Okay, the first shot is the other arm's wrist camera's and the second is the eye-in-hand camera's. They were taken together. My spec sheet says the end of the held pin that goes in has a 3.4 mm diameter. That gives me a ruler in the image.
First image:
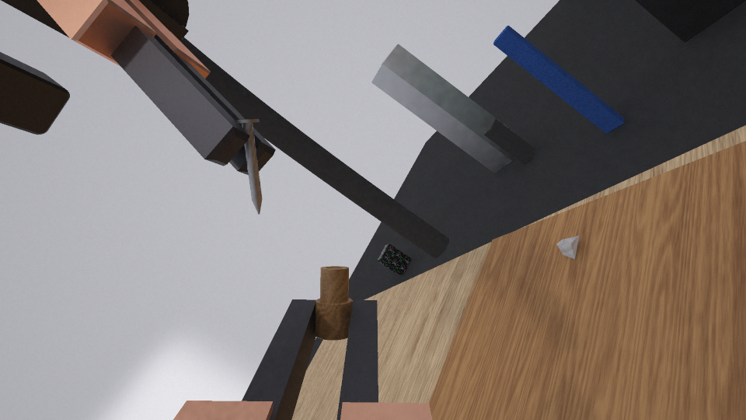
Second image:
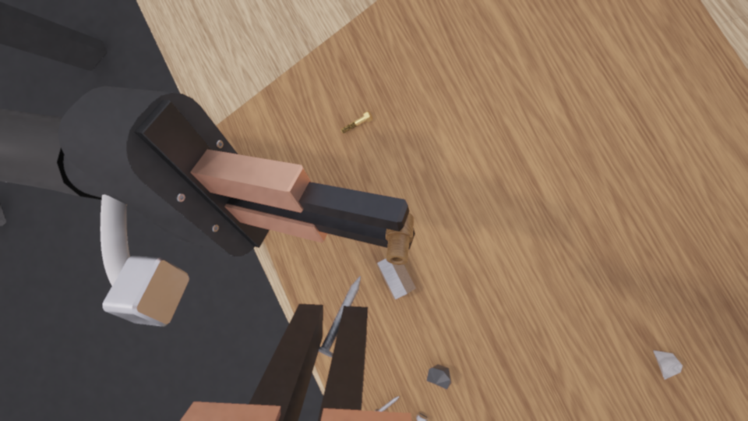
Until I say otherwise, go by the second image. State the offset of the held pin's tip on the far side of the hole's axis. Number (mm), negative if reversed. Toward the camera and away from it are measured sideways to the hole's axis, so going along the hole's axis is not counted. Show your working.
The second image: tip at (360, 276), hole at (396, 260)
The first image: tip at (258, 214), hole at (334, 267)
Let g be the gap along the axis, d the offset away from the second image's camera, and s the offset to the right in the second image
s ≈ -14.8 mm
In the second image it looks 7.7 mm out along the axis: 0.91 g + 0.42 d + 0.02 s = 7.7
In the first image it looks -26.0 mm across the axis (right is positive): 0.94 d + 0.35 s = -26.0
Solving: g = 19.0 mm, d = -22.1 mm
So: -22.1
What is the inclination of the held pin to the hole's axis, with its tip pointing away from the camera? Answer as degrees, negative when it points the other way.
-1
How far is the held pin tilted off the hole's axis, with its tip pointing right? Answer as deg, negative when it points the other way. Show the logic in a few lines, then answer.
Tip at (360, 276)
30 mm back along its center line: (325, 349)
If it were straight, that would be at (348, 355)
The difference has a component of 24.5 px left
At about 2.81 px/mm, that's 24.5 / 2.81 = 8.7 mm
Its back end leans asin(8.7 / 30) = 17° that way, so its tip points right
So: 17
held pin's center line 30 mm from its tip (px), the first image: (247, 123)
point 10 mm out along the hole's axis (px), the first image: (335, 240)
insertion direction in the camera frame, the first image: [-0.01, 1.00, -0.04]
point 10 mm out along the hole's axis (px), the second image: (395, 280)
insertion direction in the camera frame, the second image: [0.12, -0.84, 0.53]
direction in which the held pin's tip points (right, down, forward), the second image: [0.40, -0.78, 0.48]
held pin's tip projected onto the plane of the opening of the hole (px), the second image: (366, 234)
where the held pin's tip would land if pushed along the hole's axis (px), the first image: (257, 270)
